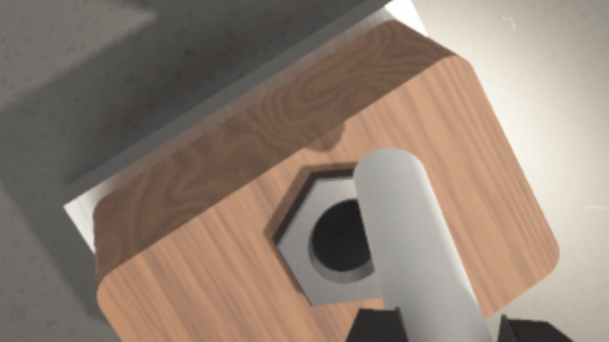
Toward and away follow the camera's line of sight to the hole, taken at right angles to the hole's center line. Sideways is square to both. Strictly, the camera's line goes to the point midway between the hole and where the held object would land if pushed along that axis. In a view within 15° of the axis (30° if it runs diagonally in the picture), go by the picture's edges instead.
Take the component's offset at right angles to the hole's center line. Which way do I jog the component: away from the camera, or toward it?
away
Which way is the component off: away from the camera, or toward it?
toward
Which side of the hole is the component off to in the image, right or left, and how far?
Right, 14.4 mm
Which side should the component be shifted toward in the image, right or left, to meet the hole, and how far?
Left, 14.4 mm
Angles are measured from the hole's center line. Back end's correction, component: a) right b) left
a
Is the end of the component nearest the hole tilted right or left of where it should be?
right
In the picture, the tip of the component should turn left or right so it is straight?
left
